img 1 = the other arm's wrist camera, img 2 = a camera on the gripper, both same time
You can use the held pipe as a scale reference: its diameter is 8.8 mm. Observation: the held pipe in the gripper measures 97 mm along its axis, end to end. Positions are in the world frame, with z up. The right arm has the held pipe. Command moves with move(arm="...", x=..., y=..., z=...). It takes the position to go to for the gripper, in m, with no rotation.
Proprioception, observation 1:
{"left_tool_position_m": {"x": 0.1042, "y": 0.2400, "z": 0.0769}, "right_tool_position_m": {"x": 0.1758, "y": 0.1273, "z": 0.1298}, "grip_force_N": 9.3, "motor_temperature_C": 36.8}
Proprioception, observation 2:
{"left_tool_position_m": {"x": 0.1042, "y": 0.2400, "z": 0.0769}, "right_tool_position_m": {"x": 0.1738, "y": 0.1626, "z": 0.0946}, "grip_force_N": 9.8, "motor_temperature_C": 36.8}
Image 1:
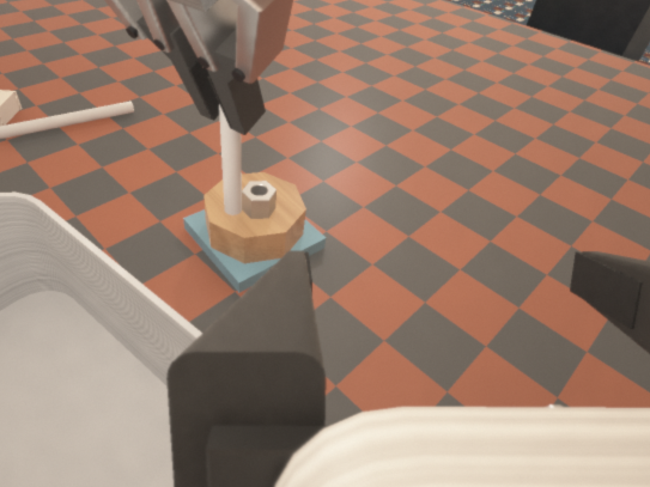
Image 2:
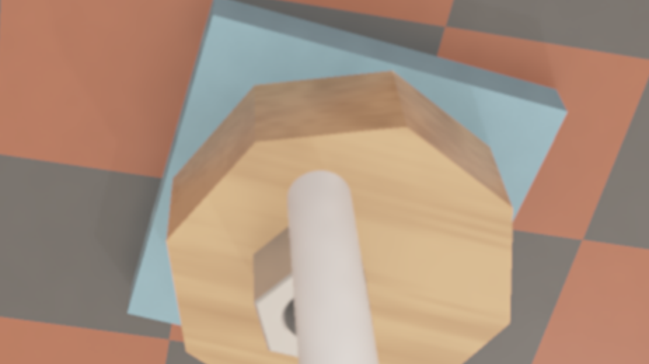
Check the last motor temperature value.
36.8 C

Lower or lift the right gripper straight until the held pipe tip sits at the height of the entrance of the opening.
move(arm="right", x=0.1738, y=0.1626, z=0.0944)

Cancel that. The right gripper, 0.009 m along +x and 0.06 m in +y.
move(arm="right", x=0.1828, y=0.2226, z=0.0946)
